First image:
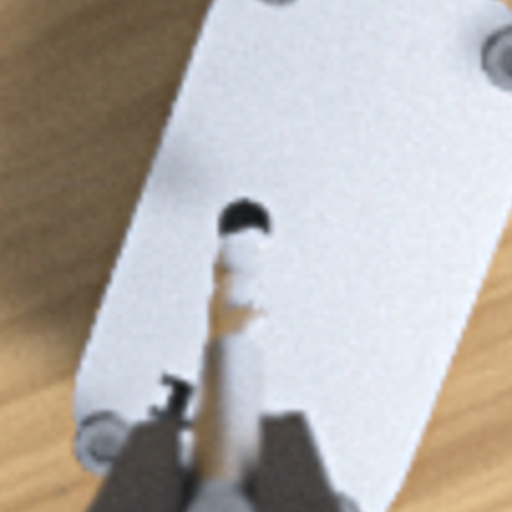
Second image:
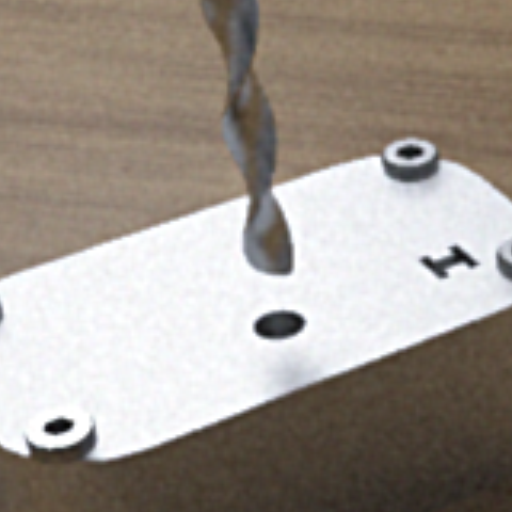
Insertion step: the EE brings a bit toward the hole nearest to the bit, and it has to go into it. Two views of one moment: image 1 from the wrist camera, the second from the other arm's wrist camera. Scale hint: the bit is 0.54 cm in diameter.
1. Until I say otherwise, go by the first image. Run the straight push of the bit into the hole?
Yes. It's lined up and straight, so guide it straight in.
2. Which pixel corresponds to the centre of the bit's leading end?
(242, 242)
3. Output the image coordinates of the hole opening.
(244, 225)
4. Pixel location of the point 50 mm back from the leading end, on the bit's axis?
(230, 406)
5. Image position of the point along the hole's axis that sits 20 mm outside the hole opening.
(239, 275)
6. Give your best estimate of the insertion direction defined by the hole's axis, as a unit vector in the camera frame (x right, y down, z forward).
[0.01, -0.15, 0.99]
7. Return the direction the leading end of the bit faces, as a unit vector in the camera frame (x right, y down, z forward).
[0.01, -0.15, 0.99]
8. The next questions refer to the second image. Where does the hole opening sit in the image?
(279, 324)
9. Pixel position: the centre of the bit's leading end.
(271, 268)
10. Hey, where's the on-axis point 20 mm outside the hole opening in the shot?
(254, 161)
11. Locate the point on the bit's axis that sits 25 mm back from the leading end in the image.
(236, 50)
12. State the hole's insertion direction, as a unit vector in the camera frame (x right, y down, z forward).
[0.02, 0.78, 0.63]
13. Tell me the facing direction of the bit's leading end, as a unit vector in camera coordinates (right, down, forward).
[0.02, 0.78, 0.63]
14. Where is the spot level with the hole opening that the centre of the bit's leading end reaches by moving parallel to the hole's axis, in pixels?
(279, 324)
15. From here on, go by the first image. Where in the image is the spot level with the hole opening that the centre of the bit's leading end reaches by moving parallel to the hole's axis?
(244, 225)
